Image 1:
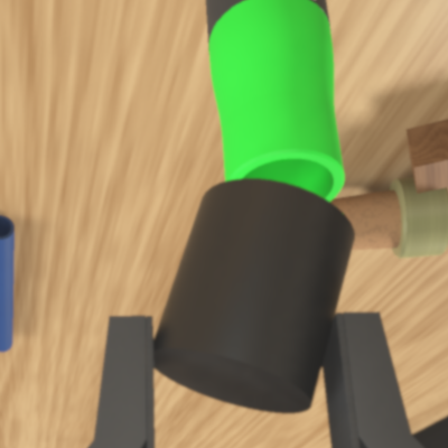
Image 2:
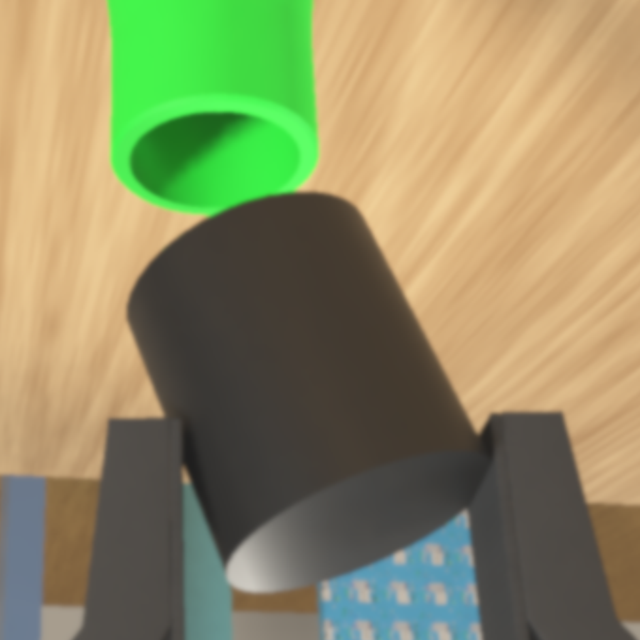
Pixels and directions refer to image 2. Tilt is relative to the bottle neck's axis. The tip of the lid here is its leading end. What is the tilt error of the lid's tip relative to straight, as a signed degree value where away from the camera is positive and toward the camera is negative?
+5°

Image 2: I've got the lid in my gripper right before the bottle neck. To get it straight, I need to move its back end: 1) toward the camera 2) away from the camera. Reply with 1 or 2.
2

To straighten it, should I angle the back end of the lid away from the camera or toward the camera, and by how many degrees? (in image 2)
Away from the camera, 5 degrees

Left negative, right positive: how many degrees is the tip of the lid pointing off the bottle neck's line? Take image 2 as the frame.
-19°

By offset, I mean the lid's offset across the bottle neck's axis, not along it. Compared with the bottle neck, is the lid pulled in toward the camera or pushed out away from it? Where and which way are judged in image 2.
Pushed out

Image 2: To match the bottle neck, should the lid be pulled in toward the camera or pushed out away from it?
Pulled in

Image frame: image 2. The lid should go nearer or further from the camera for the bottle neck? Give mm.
Nearer, 5.2 mm.

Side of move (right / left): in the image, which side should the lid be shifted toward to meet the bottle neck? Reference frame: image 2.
Left
